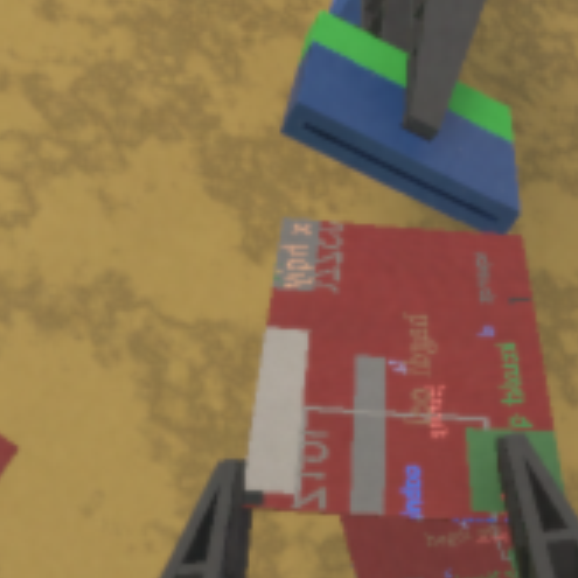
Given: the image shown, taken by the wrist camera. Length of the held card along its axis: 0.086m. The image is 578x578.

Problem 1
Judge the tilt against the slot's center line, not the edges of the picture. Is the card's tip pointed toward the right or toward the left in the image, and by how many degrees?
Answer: Toward the left, 2°

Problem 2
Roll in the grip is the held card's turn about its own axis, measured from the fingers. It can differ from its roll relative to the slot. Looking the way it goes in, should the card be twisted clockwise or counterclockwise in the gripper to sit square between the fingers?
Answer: It should be twisted counterclockwise in the gripper.

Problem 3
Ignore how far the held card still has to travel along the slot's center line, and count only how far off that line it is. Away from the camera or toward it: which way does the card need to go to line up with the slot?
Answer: away

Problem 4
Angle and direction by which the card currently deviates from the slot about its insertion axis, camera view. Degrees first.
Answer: 24° counterclockwise

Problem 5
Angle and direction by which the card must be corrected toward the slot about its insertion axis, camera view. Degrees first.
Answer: 24° clockwise

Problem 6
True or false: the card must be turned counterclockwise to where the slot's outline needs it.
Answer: False
